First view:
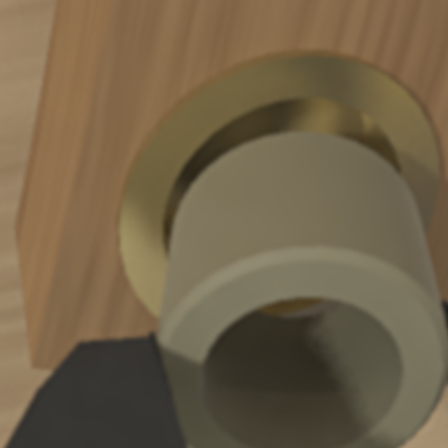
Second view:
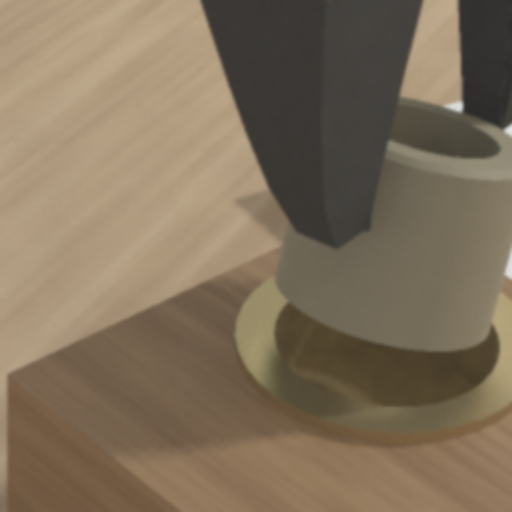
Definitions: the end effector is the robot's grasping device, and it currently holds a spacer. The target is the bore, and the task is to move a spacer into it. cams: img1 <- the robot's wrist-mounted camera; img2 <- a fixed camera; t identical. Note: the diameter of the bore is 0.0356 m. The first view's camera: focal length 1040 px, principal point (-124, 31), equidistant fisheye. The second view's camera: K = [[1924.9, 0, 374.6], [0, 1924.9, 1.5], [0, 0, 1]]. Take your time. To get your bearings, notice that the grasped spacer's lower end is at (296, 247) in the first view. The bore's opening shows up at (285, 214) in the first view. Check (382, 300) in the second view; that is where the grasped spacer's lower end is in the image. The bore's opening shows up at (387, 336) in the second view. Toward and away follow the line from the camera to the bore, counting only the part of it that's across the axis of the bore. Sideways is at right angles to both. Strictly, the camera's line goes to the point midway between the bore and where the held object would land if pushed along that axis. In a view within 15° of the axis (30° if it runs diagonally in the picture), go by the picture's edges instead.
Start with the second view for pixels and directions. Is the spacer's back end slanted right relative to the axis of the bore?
yes
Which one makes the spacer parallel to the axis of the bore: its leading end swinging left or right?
right
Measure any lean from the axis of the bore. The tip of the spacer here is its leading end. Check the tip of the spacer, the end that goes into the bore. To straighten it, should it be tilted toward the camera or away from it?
Away from it
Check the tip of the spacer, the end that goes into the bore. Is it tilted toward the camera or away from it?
Toward the camera
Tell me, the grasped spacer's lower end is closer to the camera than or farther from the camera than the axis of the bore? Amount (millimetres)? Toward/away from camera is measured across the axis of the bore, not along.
farther, 0.9 mm
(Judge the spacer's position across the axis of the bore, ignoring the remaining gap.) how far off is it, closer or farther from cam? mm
farther, 0.9 mm
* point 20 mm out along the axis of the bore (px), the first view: (331, 297)
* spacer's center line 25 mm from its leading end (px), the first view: (301, 362)
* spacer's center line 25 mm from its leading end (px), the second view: (421, 151)
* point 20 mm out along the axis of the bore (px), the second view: (397, 228)
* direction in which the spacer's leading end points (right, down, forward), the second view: [-0.24, 0.95, 0.21]
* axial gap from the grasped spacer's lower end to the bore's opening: 6.0 mm
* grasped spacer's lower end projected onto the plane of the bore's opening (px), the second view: (379, 332)
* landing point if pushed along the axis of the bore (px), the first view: (283, 223)
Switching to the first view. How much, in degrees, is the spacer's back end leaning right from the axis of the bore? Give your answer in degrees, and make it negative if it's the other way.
-13
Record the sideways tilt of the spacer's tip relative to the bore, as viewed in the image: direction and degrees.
Right, 13°
